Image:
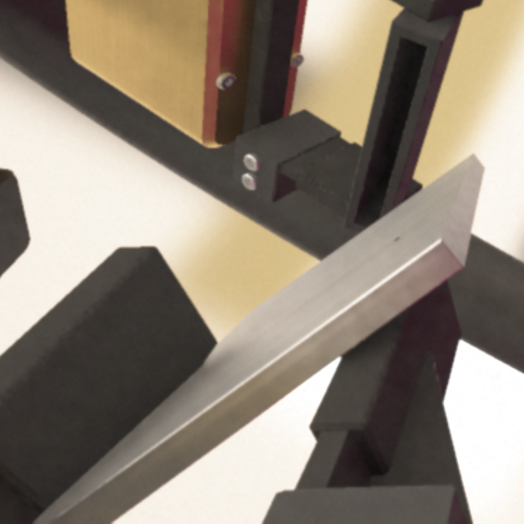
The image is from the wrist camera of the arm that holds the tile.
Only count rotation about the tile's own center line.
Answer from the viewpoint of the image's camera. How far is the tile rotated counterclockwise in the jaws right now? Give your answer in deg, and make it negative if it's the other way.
33

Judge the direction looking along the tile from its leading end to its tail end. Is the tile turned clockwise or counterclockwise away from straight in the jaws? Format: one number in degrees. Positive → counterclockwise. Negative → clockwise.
-33

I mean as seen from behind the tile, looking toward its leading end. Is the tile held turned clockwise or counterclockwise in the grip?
Counterclockwise

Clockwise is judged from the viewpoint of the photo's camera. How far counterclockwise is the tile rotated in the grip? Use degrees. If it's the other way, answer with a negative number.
33
